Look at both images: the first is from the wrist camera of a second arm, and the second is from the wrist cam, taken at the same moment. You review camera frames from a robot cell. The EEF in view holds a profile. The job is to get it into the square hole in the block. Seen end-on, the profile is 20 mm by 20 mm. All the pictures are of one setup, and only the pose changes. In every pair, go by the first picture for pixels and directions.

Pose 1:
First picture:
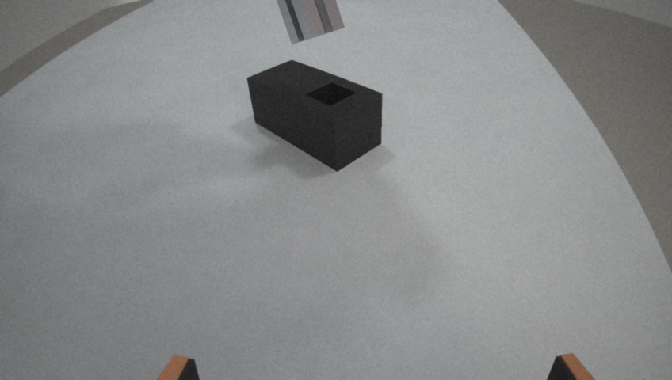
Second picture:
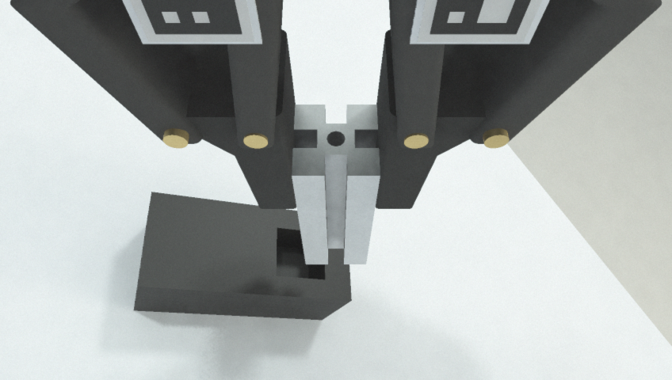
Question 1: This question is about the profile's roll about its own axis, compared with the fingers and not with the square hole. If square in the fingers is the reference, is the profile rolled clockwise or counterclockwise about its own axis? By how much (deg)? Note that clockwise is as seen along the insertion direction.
0 degrees
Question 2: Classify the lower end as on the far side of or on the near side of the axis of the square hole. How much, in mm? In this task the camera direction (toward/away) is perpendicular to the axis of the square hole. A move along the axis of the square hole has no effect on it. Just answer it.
near side, 5 mm
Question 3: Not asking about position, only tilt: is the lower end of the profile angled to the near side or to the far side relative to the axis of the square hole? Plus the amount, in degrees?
near side, 17 degrees
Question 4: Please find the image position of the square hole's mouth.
[330, 93]
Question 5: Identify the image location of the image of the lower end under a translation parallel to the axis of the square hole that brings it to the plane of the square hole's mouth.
[322, 97]
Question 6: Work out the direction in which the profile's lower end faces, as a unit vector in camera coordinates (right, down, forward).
[0.30, 0.87, 0.40]

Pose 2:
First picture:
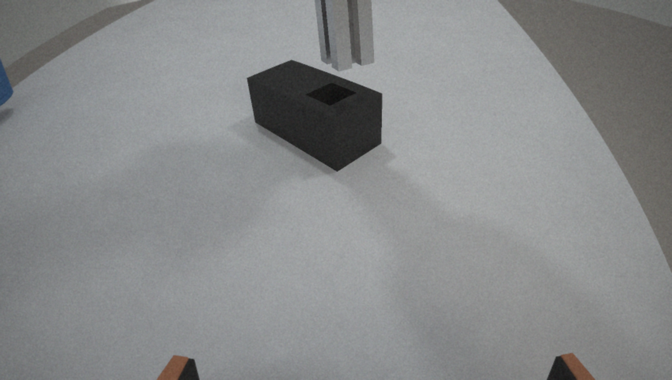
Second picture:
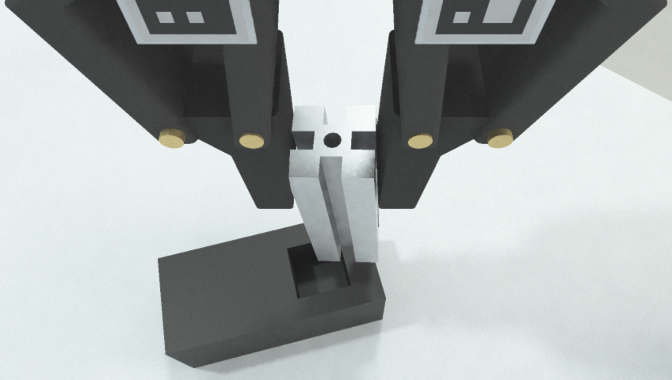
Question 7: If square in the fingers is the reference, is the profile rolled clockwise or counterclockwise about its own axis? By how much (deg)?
clockwise, 3 degrees
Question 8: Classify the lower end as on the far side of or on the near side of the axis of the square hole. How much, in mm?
near side, 9 mm
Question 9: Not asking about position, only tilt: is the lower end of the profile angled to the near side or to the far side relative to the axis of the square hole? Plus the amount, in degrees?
near side, 2 degrees
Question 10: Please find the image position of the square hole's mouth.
[330, 93]
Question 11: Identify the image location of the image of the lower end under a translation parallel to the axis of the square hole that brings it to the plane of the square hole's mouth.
[348, 99]
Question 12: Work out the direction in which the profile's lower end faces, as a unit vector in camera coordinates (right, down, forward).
[0.08, 0.77, 0.63]

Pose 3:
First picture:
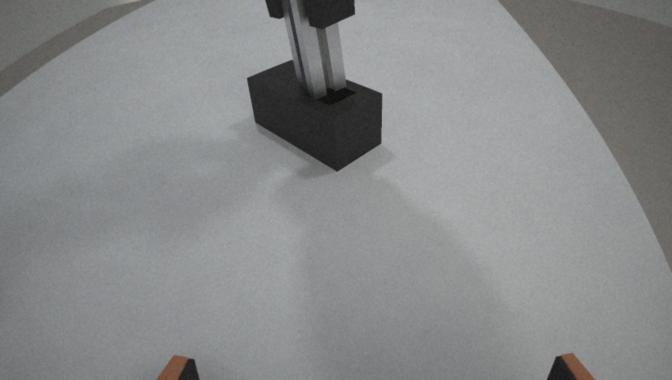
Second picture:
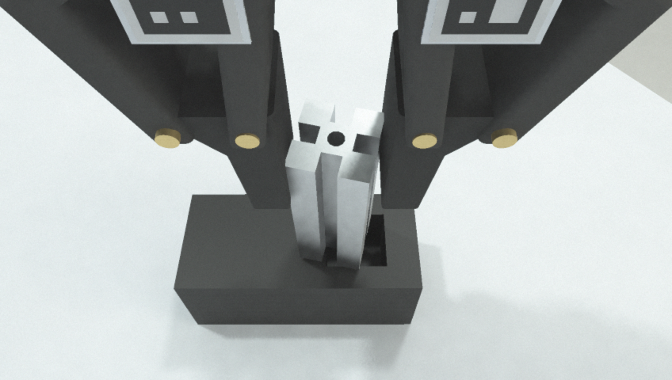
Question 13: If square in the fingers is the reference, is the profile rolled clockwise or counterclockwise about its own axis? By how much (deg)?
clockwise, 13 degrees
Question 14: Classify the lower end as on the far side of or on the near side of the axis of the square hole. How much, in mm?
far side, 5 mm
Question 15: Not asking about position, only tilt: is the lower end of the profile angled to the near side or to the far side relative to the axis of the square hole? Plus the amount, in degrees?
far side, 5 degrees
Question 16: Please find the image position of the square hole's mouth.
[330, 93]
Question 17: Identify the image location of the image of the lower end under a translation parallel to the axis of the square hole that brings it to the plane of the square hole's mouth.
[322, 90]
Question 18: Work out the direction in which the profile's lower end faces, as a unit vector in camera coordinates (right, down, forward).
[0.13, 0.69, 0.72]
